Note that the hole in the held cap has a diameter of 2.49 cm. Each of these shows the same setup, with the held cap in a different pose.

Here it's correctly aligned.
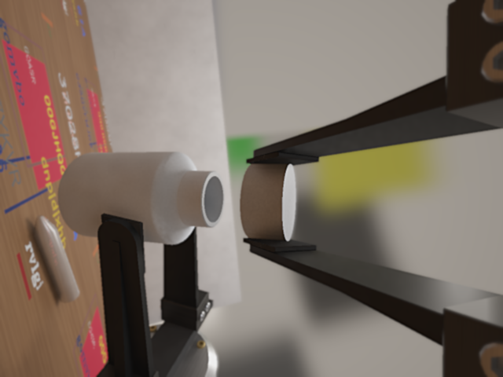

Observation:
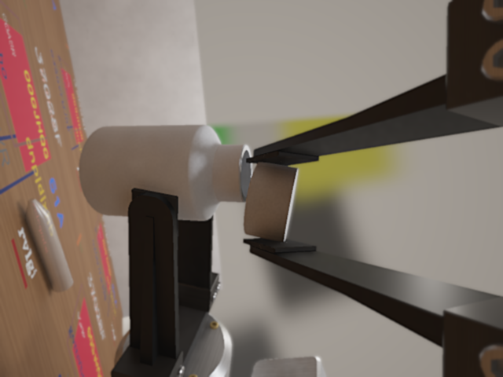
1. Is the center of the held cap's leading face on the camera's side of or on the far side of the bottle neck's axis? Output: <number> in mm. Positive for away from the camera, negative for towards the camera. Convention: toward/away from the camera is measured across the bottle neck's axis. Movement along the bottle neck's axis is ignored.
-2
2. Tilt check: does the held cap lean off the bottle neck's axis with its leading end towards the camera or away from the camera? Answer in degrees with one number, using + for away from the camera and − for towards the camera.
-1.3
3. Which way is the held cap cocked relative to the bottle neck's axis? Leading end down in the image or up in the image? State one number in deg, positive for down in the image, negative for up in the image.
-8.8
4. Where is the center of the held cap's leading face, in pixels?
(253, 197)
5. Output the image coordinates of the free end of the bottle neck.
(246, 173)
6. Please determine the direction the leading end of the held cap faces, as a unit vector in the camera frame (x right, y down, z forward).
[-0.97, -0.18, 0.17]

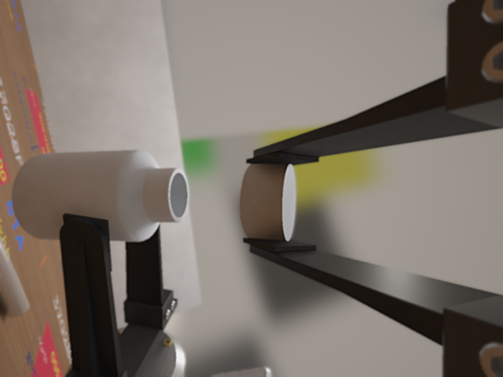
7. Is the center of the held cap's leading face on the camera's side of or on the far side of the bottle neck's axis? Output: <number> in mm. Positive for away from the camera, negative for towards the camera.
-4
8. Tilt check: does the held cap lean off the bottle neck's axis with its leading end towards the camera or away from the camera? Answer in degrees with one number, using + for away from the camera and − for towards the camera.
8.6
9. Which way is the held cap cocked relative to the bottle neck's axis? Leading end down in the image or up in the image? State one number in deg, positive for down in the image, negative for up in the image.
-2.4
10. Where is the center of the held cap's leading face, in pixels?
(251, 200)
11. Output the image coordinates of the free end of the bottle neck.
(179, 195)
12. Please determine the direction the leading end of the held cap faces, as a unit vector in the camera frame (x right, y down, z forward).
[-0.96, -0.03, 0.29]

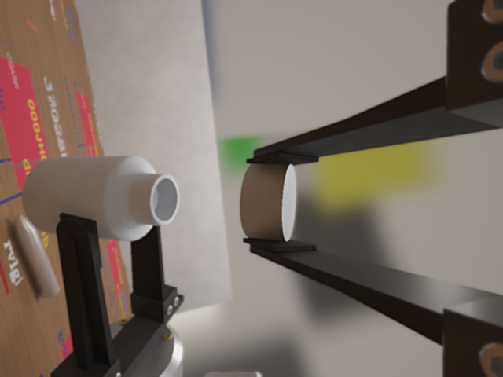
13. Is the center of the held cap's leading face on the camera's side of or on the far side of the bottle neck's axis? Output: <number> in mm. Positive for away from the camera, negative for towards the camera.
-3
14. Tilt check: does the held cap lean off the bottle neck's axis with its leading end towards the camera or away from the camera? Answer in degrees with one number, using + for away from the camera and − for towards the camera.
0.0
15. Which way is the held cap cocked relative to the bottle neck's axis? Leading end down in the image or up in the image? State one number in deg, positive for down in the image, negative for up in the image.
-1.1
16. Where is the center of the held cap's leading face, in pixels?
(251, 200)
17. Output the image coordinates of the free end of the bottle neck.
(166, 199)
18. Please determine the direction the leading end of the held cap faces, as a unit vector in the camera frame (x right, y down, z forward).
[-0.95, -0.05, 0.30]

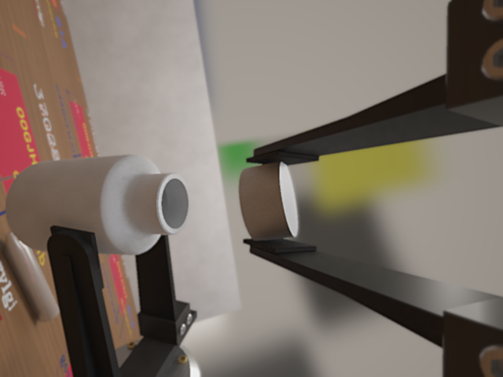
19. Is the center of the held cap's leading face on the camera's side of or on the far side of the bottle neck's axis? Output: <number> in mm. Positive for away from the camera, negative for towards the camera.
13
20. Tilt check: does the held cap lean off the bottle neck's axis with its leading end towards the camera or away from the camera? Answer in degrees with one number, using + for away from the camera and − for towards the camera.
0.0
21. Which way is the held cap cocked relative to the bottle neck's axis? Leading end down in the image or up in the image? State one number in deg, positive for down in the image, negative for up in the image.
7.9
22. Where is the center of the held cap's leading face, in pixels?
(251, 204)
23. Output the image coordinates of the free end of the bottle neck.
(176, 203)
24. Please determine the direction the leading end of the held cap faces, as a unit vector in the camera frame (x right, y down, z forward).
[-0.94, 0.17, 0.28]

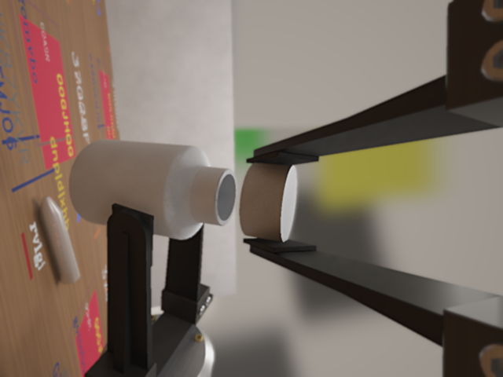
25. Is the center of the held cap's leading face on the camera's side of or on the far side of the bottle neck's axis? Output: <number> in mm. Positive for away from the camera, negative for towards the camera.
1
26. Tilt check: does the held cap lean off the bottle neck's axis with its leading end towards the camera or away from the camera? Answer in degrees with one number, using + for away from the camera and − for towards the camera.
0.0
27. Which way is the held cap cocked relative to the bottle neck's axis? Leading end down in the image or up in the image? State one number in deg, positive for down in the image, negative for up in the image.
0.0
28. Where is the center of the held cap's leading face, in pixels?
(251, 199)
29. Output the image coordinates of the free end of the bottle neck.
(227, 197)
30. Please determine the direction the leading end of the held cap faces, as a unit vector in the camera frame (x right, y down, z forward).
[-0.95, -0.11, 0.30]

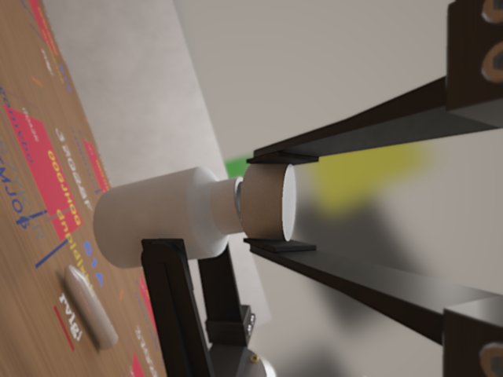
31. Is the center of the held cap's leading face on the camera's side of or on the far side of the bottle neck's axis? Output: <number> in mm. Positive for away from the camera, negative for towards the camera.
-6
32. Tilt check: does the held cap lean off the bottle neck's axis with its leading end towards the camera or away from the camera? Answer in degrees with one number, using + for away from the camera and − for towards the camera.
0.2
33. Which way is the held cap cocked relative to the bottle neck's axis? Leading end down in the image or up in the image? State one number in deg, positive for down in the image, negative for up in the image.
-12.7
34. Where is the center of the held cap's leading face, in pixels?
(251, 200)
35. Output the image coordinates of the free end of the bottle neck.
(245, 203)
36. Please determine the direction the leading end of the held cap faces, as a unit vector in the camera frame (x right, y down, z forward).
[-0.96, -0.03, 0.29]

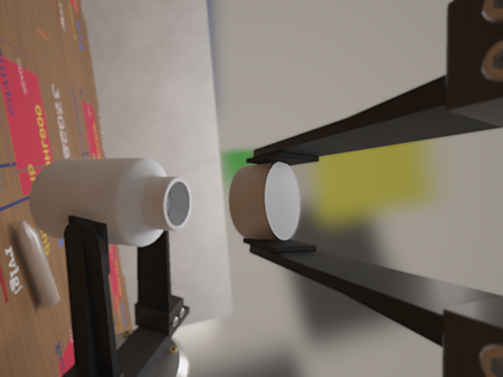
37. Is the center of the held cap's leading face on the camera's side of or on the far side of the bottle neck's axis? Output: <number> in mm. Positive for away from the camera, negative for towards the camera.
0
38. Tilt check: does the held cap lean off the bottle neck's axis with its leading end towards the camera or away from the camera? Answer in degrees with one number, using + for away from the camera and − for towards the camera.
15.4
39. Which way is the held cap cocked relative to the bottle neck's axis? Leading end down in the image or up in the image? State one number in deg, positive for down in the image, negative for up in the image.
4.4
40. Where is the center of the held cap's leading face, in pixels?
(250, 202)
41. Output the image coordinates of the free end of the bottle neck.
(178, 203)
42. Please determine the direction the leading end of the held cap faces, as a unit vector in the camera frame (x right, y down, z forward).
[-0.84, 0.07, 0.53]
